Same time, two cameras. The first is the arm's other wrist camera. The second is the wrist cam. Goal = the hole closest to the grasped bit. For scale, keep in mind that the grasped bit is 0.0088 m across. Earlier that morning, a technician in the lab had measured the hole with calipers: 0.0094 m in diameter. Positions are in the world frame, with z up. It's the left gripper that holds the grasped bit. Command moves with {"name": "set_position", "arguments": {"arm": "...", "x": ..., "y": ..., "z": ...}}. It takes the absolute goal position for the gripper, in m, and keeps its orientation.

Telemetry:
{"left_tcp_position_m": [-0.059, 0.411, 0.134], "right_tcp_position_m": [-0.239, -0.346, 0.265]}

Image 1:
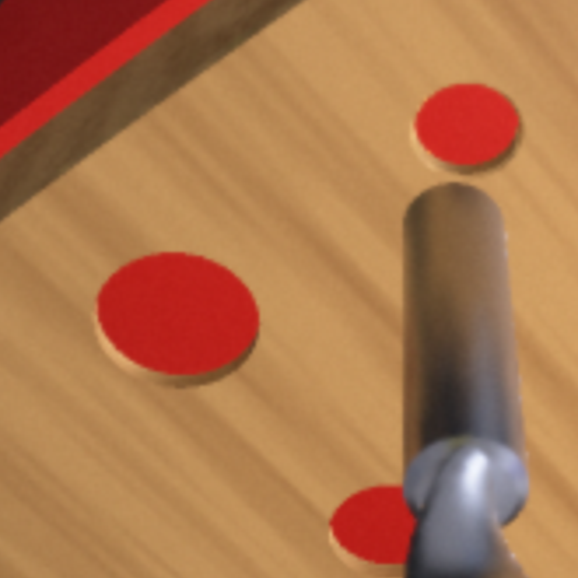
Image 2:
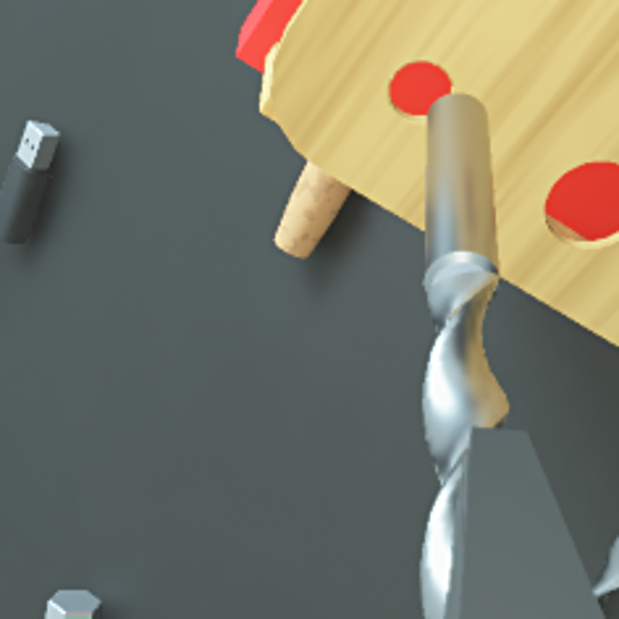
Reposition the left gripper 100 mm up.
{"name": "set_position", "arguments": {"arm": "left", "x": -0.059, "y": 0.411, "z": 0.234}}
